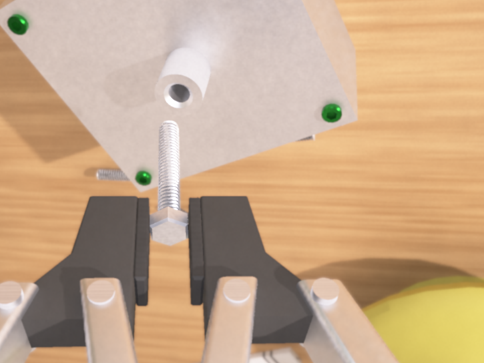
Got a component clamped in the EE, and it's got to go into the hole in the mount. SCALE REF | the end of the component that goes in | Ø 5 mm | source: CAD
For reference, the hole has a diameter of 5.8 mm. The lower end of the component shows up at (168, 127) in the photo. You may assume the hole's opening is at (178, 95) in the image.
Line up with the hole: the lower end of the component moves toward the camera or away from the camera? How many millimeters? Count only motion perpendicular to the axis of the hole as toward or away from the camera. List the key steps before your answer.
Tip at (168, 127), hole at (178, 95)
Gap along the axis ≈ 11.5 mm
Pushed straight in, it lands at (178, 101)
Its miss has a component of 5.5 px away from the camera
Scale that way ≈ 3.1 px/mm
Offset = 5.5 / 3.1 = 1.8 mm
=> toward, 1.8 mm
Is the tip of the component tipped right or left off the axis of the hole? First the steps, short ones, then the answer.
Tip at (168, 127)
30 mm back along its center line: (169, 217)
If it were straight, that would be at (138, 214)
The difference has a component of 29.6 px right
At about 4.73 px/mm, that's 29.6 / 4.73 = 6.3 mm
Its tail end leans asin(6.3 / 30) = 12° that way, so its tip points left
=> left
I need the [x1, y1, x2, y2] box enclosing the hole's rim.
[167, 86, 189, 104]
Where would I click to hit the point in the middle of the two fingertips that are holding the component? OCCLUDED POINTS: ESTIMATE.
(169, 211)
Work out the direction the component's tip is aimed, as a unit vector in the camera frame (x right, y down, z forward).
[-0.04, -0.73, 0.69]
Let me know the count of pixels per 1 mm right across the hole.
3.9
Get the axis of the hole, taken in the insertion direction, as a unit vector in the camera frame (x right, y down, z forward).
[0.17, -0.71, 0.69]
